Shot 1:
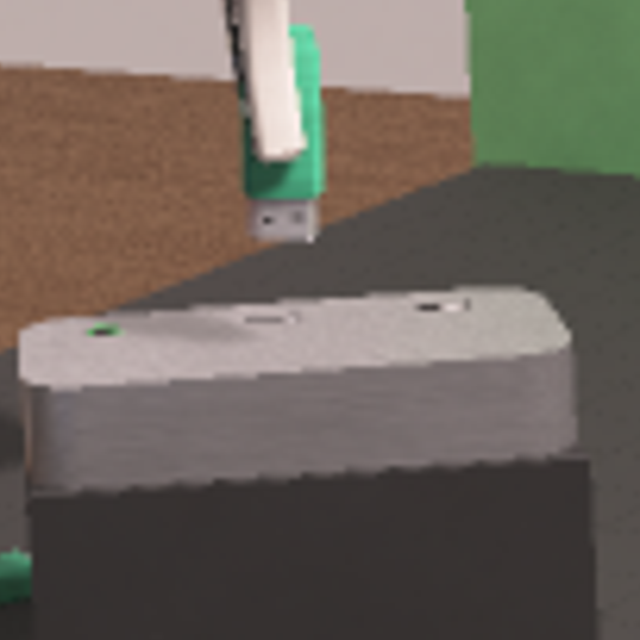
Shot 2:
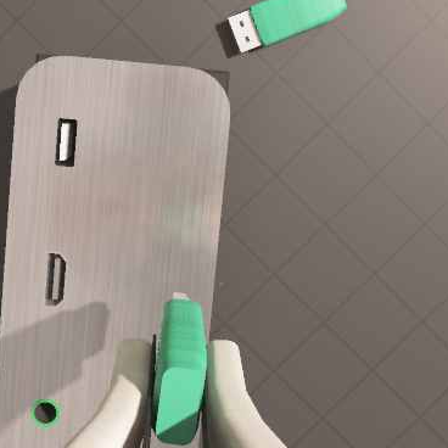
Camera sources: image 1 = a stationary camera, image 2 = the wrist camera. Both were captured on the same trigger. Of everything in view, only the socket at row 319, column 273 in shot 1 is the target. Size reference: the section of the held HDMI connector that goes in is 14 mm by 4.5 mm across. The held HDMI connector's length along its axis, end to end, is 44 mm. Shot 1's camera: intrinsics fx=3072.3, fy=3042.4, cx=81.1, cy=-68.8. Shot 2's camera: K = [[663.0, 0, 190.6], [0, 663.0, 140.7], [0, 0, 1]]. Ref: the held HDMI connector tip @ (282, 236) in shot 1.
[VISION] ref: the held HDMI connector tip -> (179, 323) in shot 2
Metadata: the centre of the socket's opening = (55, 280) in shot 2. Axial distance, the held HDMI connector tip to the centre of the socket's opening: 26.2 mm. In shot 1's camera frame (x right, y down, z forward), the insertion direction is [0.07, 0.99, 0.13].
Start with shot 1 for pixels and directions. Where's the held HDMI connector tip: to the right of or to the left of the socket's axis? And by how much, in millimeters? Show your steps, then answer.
Tip at (282, 236), socket at (273, 319)
Gap along the axis ≈ 26.2 mm
Pushed straight in, it lands at (290, 359)
Its miss has a component of 14.7 px to the right
Scale that way ≈ 4.73 px/mm
Offset = 14.7 / 4.73 = 3.1 mm
Answer: Right, 3.1 mm
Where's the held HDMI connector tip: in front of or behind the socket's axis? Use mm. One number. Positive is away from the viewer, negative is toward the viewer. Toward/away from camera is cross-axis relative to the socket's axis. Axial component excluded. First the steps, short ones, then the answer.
Shot 1: tip at (282, 236), socket at (273, 319)
Shot 2: tip at (179, 323), socket at (55, 280)
Let g be the gap along the axis, d the offset away from shot 1's camera, and s the offset to the right in shot 1
s ≈ 3.1 mm
In shot 1 it looks 16.9 mm out along the axis: 0.97 g + 0.26 d = 16.9
In shot 2 it looks 29.2 mm across the axis (right is positive): -0.92 d - 0.38 s = 29.2
Solving: g = 26.3 mm, d = -33.0 mm
Answer: -33.0
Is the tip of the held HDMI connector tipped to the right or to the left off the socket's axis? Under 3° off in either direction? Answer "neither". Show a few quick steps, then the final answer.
Tip at (282, 236)
10 mm back along its center line: (282, 189)
If it were straight, that would be at (280, 189)
The difference has a component of 2.2 px to the right
At about 4.89 px/mm, that's 2.2 / 4.89 = 0.4 mm
Its back end leans asin(0.4 / 10) = 2° that way, so its tip points to the left
Answer: neither
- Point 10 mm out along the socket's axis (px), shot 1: (270, 275)
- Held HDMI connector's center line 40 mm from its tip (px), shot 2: (178, 396)
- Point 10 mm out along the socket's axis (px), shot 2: (48, 291)
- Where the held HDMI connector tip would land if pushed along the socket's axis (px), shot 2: (179, 288)
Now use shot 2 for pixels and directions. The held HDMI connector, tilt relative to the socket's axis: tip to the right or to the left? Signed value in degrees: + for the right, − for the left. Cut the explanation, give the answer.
1
